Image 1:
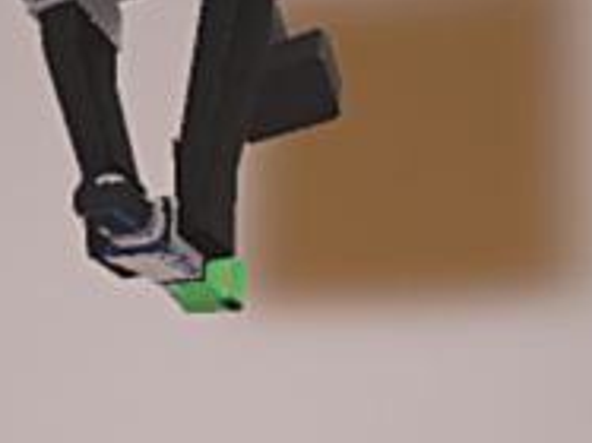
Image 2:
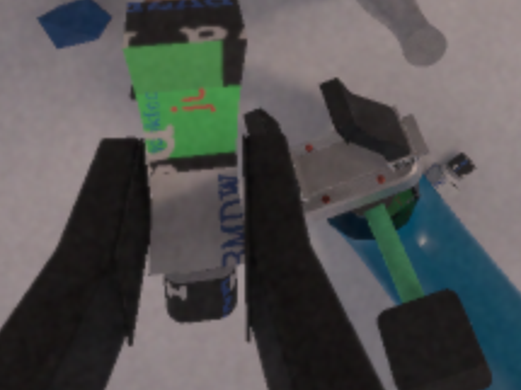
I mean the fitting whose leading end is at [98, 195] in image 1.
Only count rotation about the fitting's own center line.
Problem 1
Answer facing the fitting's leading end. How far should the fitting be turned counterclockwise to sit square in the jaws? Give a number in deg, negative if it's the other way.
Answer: 6

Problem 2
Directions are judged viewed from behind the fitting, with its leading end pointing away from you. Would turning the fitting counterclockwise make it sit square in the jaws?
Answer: No

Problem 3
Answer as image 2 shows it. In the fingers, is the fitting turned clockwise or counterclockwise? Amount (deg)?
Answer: Counterclockwise, 6°
